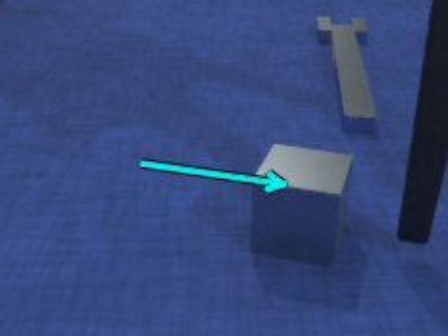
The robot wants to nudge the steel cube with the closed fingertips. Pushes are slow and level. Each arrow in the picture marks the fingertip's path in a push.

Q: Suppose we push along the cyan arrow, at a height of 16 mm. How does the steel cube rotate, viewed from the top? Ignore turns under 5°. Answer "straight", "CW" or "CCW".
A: CW
